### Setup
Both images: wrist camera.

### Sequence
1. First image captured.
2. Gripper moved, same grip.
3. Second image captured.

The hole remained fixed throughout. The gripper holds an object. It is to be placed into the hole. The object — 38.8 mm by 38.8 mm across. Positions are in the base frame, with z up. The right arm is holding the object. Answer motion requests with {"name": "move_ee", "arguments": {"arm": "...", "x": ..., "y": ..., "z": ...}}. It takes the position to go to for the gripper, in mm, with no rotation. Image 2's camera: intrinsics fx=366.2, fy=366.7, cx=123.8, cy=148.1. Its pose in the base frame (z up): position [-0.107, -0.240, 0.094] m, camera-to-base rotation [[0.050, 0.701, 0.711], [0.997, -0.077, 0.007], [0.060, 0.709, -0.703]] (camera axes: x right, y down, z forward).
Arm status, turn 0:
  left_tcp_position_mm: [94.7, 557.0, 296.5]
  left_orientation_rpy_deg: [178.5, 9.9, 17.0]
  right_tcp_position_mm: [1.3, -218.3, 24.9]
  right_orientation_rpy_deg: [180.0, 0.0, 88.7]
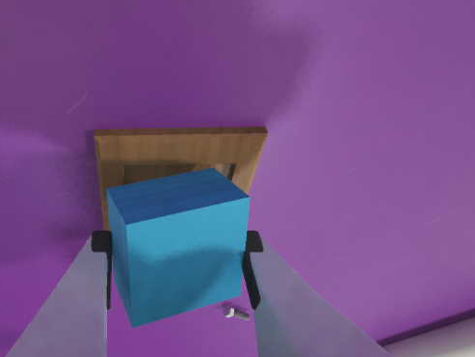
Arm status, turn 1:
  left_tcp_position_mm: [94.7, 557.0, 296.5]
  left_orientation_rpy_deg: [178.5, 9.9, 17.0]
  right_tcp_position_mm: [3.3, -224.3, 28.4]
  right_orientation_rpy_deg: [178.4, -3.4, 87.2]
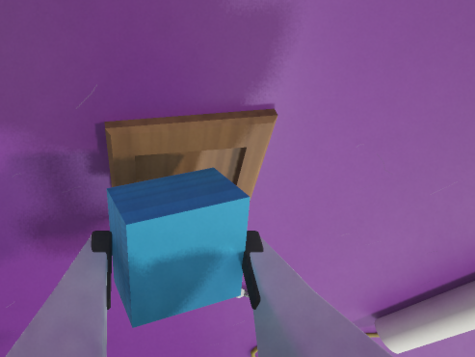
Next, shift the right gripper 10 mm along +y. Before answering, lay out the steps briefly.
Now at [3.3, -224.3, 28.4]
Move by [0.0, 10.0, 0.0]
x: 3.3 + 0.0 = 3.3
y: -224.3 + 10.0 = -214.3
z: 28.4 + 0.0 = 28.4
Final answer: {"name": "move_ee", "arguments": {"arm": "right", "x": 3.3, "y": -214.3, "z": 28.4}}
